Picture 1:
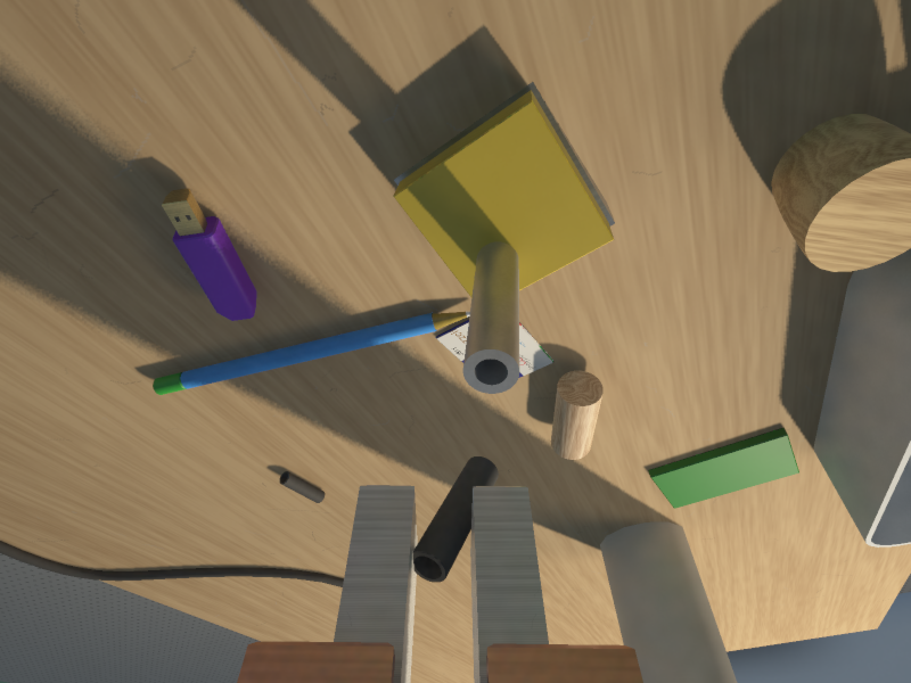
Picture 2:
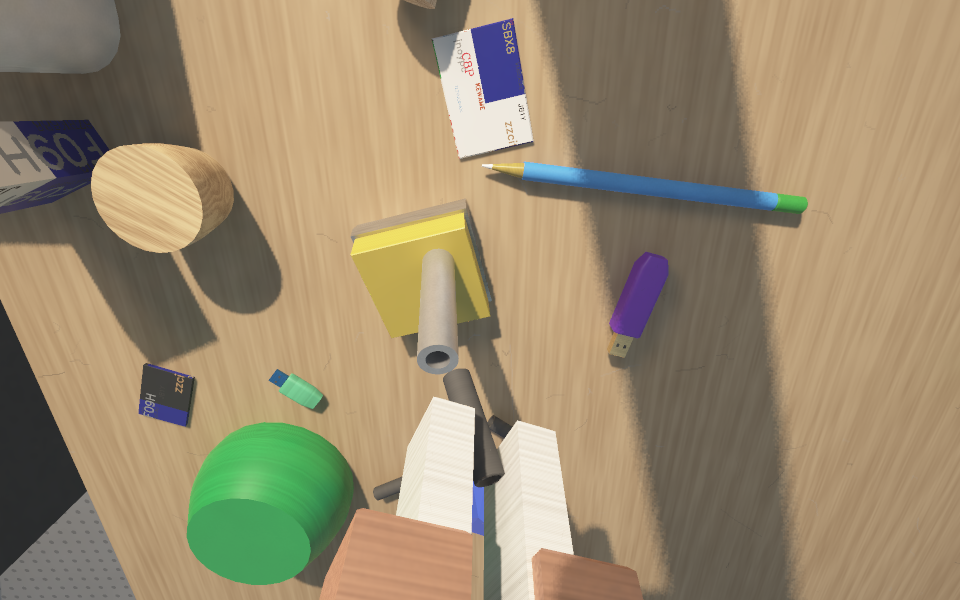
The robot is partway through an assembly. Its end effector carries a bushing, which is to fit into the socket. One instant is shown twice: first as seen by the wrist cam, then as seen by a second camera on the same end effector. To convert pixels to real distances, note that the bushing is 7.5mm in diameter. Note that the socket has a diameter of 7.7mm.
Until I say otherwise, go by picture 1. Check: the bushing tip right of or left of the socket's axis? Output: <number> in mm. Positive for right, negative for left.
-0.6
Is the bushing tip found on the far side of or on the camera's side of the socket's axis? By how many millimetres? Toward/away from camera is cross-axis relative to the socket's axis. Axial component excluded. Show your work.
Picture 1: tip at [482, 470], socket at [491, 372]
Picture 2: tip at [456, 376], socket at [437, 359]
Let g be the gap along the axis, d the offset away from picture 1's camera, and s the offset to the right in picture 1
s ≈ -0.6 mm
In picture 1 it looks 21.5 mm out along the axis: 0.62 g + 0.79 d = 21.5
In picture 2 it looks 4.3 mm out along the axis: 0.71 g - 0.66 d - 0.23 s = 4.3
Solving: g = 18.0 mm, d = 13.1 mm
Answer: 13.1 mm to the far side
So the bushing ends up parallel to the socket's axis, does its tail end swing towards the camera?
no
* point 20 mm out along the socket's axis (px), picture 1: [487, 433]
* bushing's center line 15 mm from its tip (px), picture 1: [455, 517]
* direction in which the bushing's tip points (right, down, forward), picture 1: [0.40, -0.44, 0.80]
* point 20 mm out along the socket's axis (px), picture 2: [437, 411]
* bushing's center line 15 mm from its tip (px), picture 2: [473, 427]
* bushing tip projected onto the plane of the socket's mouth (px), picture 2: [454, 330]
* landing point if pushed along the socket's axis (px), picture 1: [485, 414]
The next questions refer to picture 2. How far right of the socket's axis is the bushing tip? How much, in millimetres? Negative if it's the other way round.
5.2
